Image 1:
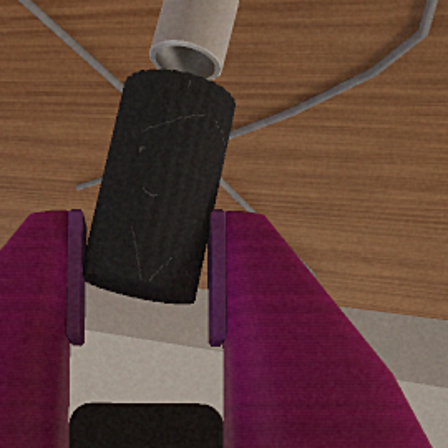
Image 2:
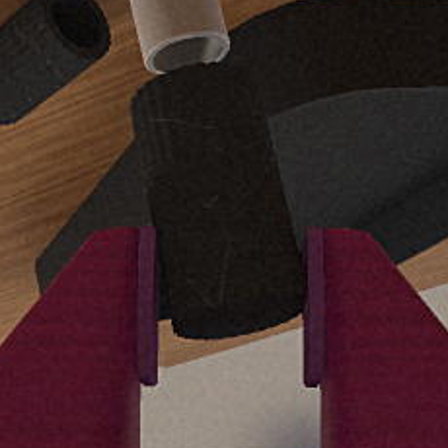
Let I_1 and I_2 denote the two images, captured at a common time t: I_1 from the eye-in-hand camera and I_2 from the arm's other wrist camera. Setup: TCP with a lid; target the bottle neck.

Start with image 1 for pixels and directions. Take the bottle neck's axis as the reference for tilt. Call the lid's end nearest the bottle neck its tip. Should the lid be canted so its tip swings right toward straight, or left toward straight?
Right

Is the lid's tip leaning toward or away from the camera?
It's leaning toward the camera.
